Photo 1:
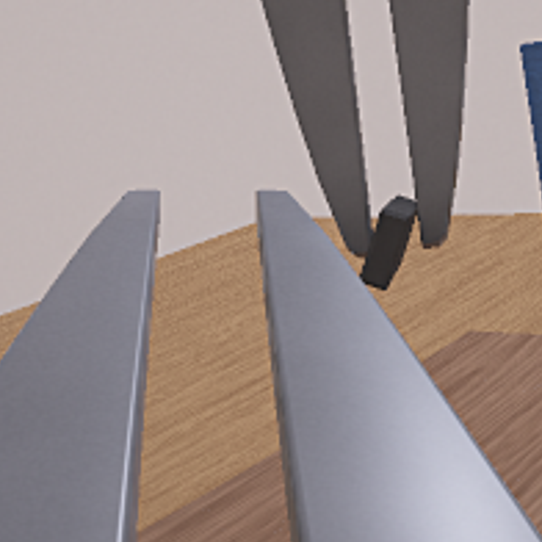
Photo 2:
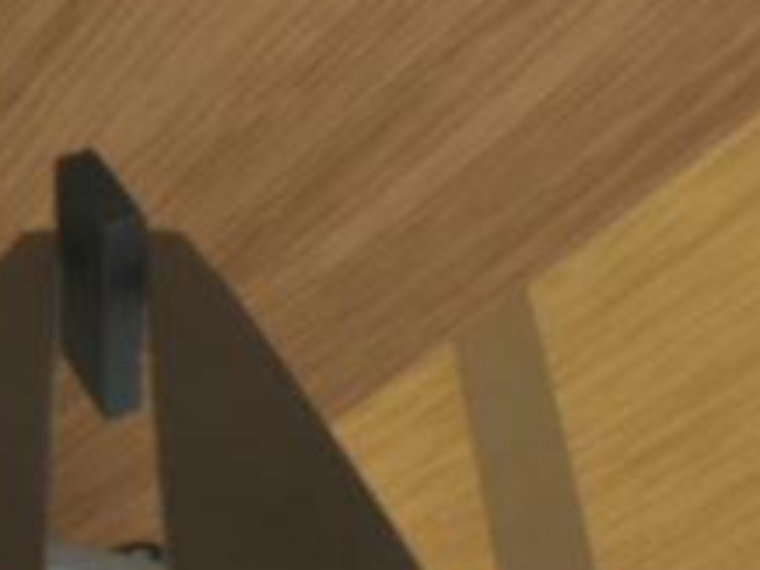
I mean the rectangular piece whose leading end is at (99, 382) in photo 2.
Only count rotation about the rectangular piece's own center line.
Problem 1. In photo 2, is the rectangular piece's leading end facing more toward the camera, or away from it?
Away

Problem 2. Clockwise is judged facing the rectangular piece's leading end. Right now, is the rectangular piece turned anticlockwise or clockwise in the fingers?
Clockwise

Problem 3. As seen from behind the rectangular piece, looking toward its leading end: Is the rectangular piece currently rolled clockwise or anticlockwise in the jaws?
Anticlockwise
